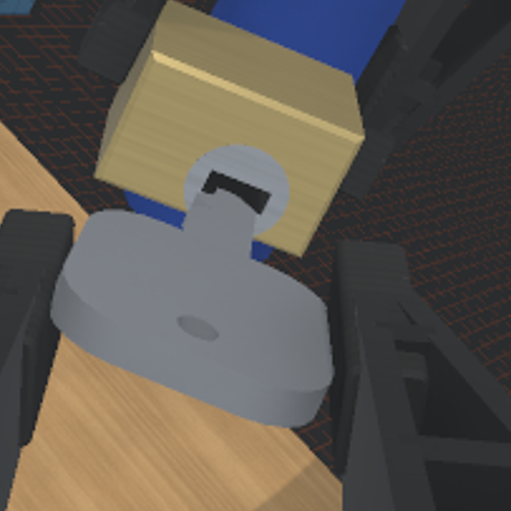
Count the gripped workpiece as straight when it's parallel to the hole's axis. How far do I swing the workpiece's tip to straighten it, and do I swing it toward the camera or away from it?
10°, toward the camera
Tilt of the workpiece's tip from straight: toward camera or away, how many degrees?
Away, 10°
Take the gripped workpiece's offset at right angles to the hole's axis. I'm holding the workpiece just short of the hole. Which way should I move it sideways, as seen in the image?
Right.
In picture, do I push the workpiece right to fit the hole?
Yes
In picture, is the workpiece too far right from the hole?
No
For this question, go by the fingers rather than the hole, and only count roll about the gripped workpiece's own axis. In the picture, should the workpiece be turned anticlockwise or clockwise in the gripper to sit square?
anticlockwise
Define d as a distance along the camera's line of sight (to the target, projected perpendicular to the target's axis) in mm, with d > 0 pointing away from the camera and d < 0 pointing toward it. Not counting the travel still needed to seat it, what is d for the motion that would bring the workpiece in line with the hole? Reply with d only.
6
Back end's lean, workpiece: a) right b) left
b
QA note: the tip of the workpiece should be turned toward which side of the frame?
Left
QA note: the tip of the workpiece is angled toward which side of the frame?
Right
